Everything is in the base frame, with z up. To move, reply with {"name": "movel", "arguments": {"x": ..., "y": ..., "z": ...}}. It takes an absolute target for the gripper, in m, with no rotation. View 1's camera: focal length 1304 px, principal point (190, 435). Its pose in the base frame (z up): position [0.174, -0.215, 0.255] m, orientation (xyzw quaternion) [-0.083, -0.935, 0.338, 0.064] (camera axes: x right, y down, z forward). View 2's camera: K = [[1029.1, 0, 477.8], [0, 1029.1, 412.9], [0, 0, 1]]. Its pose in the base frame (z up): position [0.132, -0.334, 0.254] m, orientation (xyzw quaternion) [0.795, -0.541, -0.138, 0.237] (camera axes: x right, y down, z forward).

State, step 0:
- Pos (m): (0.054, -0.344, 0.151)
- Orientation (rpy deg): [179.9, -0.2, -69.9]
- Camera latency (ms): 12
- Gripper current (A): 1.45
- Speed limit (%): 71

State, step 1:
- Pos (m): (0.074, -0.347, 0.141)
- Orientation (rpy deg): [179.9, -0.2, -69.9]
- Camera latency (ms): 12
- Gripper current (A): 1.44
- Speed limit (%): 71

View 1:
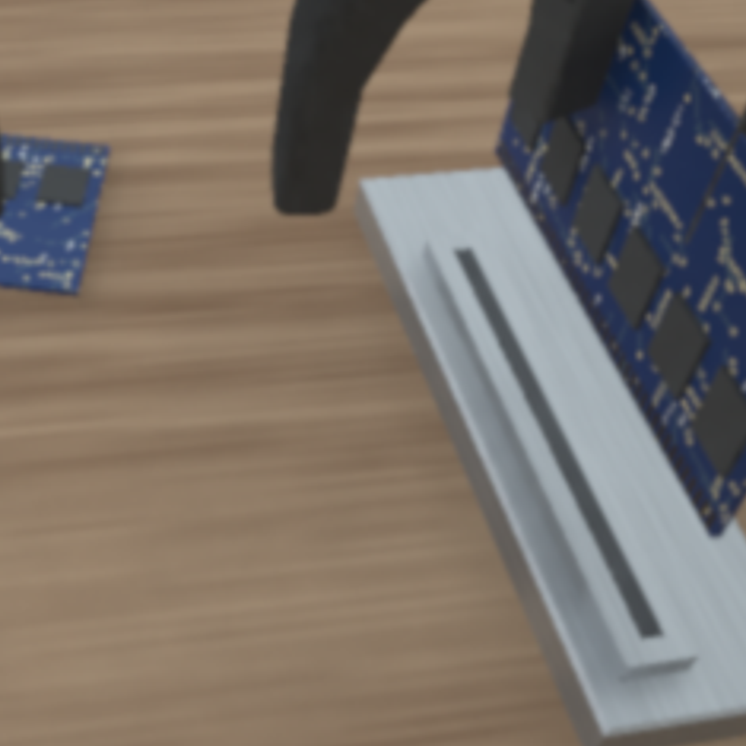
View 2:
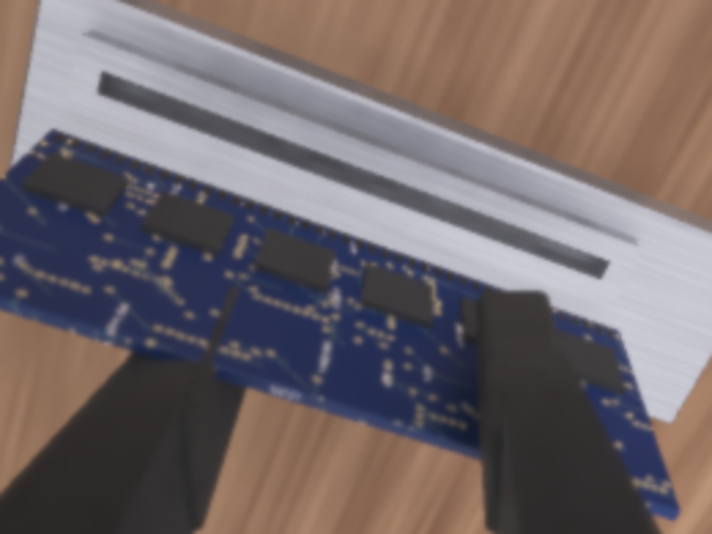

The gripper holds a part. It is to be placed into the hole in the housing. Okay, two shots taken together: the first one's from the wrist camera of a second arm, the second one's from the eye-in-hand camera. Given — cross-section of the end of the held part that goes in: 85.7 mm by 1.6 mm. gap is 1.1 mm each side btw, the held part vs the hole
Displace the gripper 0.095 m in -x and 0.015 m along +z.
{"name": "movel", "arguments": {"x": -0.021, "y": -0.347, "z": 0.156}}
